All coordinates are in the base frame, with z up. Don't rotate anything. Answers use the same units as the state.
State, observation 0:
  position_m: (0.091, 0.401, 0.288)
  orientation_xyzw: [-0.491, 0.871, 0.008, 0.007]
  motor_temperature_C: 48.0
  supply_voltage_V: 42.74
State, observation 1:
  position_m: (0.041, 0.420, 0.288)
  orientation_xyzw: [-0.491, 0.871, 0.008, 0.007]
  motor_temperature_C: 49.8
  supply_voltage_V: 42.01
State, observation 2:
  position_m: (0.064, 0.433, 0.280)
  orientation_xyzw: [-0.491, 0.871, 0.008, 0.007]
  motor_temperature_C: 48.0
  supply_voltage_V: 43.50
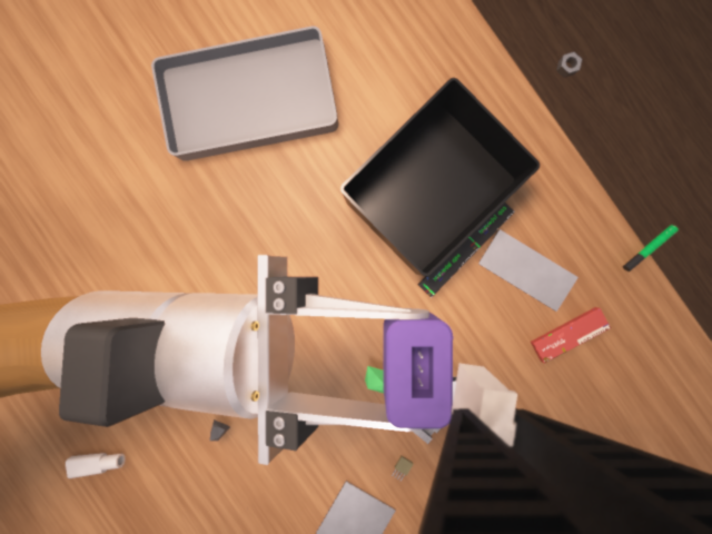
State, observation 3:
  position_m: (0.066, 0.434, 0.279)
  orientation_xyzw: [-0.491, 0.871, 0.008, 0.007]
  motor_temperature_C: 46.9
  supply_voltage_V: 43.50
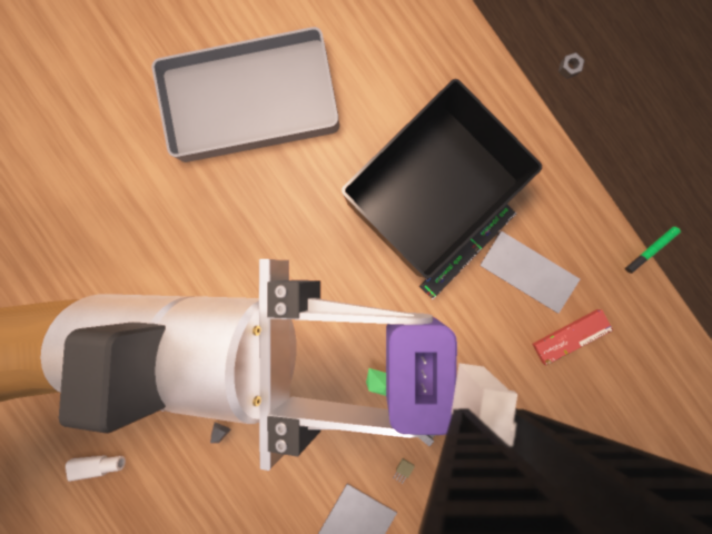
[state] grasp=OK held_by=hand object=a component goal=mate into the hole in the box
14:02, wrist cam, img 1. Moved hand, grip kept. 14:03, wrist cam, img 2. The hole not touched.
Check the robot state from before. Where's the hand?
(0.066, 0.434, 0.279)
